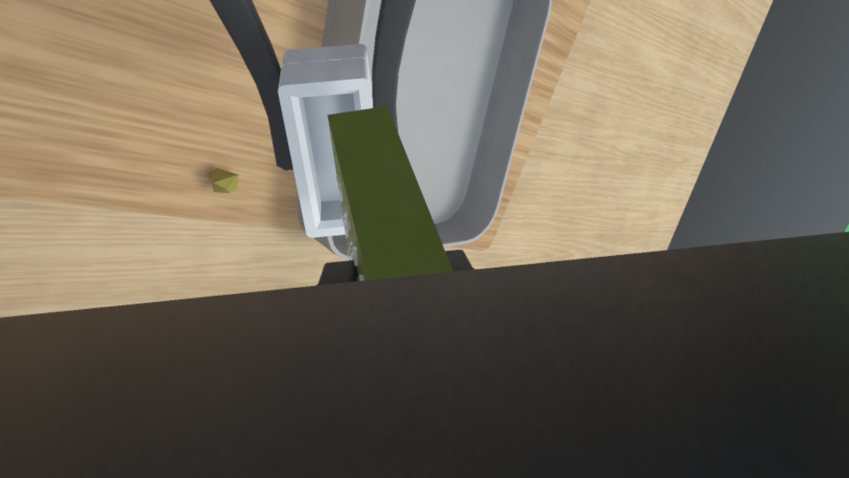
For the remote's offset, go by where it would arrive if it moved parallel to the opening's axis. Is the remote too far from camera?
No

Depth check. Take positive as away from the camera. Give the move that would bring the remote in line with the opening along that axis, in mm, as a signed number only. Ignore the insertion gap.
+10

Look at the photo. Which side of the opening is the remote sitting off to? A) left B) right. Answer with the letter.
B

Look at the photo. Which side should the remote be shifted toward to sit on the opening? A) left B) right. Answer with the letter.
A

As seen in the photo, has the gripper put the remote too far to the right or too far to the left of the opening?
It has put it too far to the right.

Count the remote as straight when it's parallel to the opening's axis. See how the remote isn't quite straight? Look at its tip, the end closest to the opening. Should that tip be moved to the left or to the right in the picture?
Right

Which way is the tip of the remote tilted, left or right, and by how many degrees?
Left, 7 degrees
